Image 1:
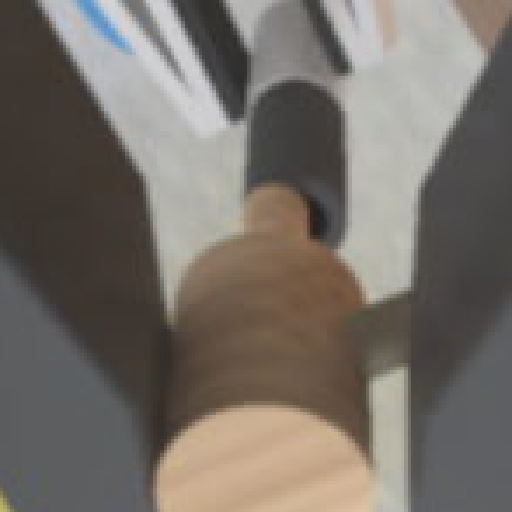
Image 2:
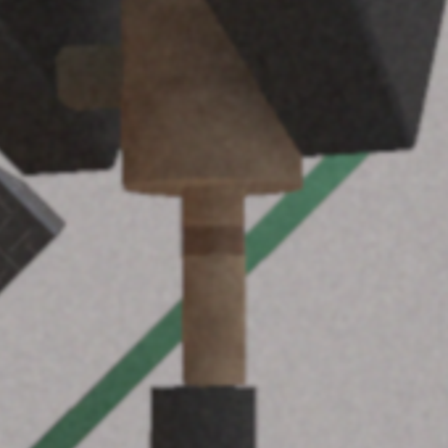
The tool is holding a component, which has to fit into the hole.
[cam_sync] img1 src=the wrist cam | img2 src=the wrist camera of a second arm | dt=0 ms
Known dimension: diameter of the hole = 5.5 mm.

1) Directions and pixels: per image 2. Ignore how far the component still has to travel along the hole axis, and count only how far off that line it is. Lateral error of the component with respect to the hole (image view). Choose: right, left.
Right

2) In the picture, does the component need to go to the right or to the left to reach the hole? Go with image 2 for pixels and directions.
It needs to go to the left.

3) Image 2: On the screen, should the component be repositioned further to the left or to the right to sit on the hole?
It should be repositioned further to the left.

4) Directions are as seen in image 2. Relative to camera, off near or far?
Near

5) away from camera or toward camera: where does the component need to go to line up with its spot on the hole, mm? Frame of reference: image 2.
away from camera, 2 mm

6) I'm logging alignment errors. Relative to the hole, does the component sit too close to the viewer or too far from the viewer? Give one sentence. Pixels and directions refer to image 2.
It sits too close to the viewer.
